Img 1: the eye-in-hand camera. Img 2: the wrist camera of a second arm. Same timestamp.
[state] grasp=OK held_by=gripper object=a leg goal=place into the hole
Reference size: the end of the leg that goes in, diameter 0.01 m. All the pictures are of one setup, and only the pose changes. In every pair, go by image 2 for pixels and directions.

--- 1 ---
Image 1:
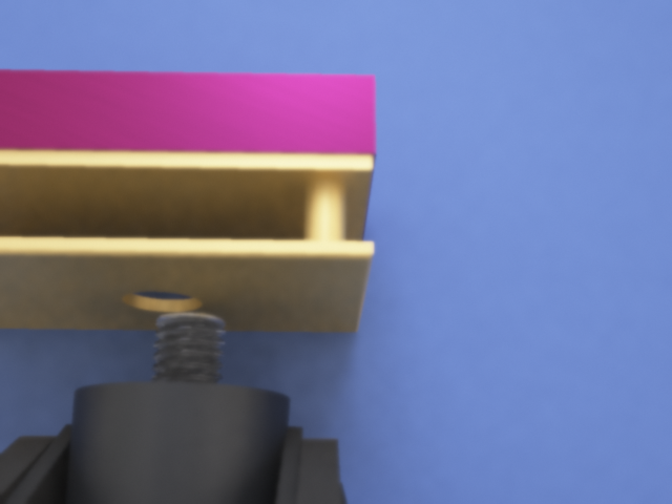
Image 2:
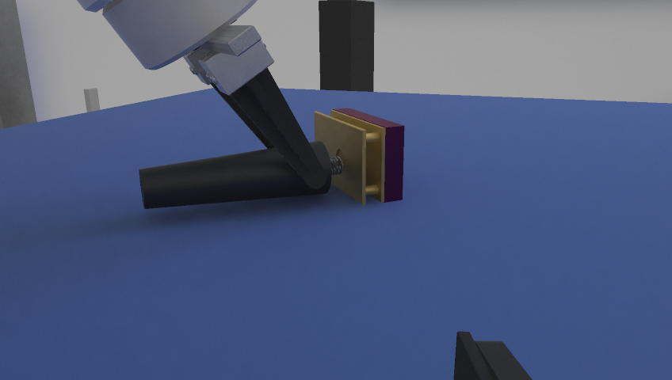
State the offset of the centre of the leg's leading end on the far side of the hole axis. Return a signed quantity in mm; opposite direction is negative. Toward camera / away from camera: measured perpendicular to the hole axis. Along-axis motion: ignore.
-3
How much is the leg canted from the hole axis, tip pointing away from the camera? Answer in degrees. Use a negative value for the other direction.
0
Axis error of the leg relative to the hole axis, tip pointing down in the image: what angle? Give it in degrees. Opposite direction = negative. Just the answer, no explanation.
0
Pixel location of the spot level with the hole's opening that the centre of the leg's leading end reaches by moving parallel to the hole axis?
[342, 164]
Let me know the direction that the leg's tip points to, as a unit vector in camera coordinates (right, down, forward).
[0.92, -0.13, 0.38]
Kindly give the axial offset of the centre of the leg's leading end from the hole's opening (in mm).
2 mm

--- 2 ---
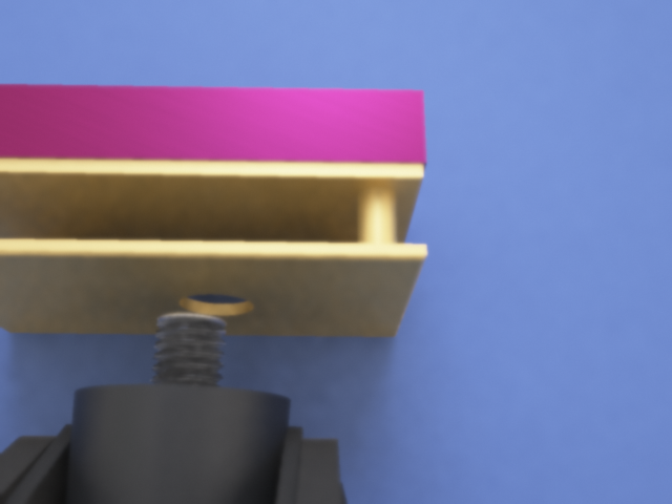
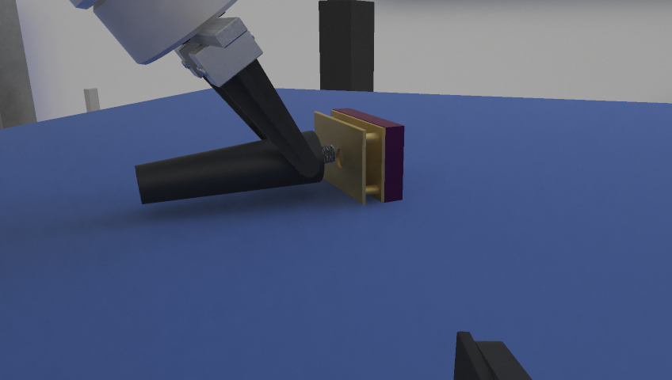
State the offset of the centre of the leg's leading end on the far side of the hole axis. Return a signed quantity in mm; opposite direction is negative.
2
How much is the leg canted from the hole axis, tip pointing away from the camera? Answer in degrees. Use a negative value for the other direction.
-1
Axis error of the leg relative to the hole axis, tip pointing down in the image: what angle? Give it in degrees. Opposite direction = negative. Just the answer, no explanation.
-3
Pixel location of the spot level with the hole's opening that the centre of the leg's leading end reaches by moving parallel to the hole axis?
[337, 152]
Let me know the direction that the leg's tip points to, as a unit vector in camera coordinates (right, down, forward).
[0.92, -0.17, 0.36]
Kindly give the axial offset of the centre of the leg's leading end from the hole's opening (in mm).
3 mm

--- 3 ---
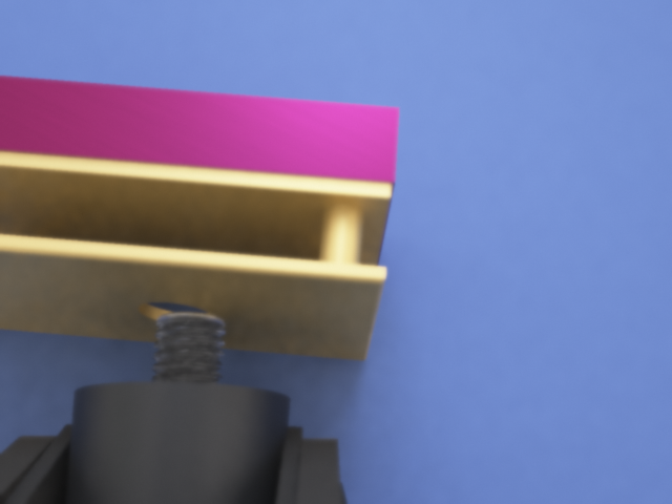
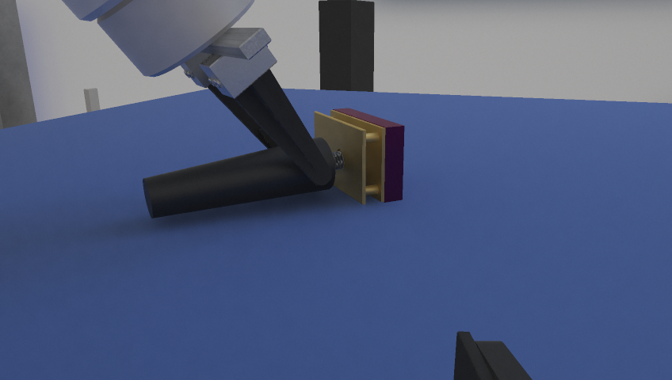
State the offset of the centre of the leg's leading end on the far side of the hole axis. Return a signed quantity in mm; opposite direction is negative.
-2
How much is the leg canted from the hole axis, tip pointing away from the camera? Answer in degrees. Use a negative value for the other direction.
3
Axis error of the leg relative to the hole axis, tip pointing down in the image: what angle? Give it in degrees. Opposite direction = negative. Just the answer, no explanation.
-4
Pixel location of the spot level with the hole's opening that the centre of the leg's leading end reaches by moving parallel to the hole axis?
[341, 159]
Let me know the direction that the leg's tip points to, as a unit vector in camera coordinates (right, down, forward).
[0.88, -0.20, 0.43]
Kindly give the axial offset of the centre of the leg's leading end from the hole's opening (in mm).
1 mm

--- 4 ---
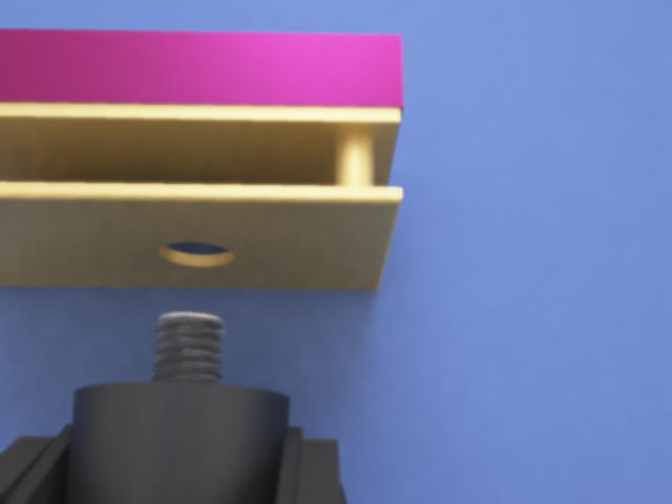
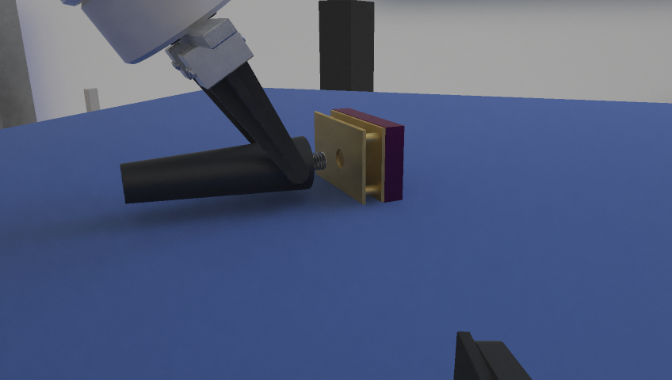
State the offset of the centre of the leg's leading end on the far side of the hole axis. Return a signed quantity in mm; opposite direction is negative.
0
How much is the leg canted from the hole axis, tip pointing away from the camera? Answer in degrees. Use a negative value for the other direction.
0
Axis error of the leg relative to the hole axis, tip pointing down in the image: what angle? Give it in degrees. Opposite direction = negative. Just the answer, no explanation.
0
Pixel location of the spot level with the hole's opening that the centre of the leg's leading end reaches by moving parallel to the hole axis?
[339, 158]
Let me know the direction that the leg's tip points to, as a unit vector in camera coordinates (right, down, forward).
[0.92, -0.13, 0.38]
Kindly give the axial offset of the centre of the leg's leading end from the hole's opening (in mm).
10 mm

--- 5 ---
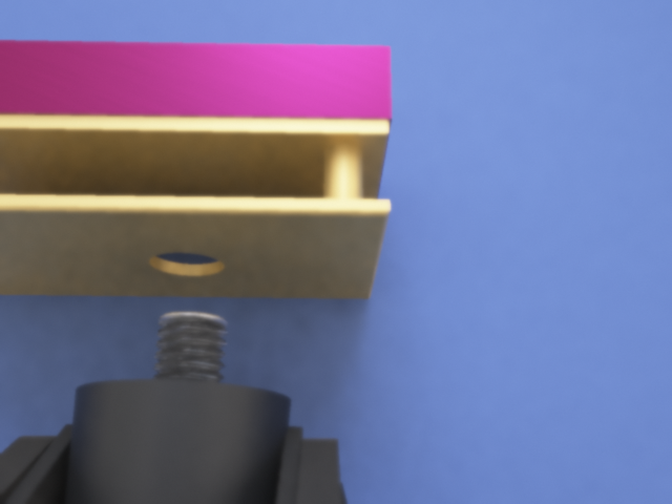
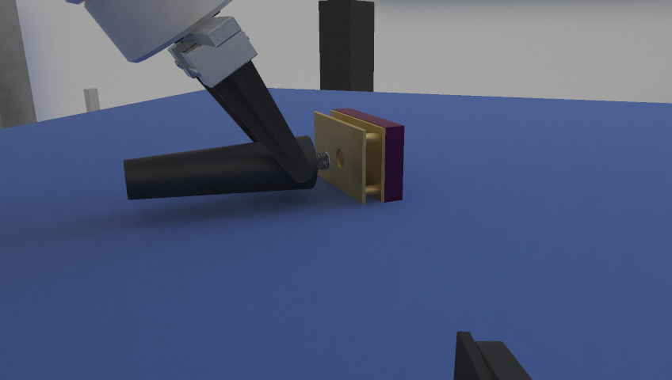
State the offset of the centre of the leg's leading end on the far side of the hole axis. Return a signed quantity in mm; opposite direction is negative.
-2
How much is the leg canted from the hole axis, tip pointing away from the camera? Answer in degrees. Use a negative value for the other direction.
-1
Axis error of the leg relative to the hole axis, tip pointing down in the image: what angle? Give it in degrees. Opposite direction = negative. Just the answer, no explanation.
1
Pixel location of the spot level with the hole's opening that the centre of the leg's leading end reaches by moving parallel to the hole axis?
[341, 158]
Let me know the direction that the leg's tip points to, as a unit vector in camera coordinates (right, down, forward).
[0.92, -0.11, 0.37]
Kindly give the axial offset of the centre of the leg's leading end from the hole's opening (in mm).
8 mm
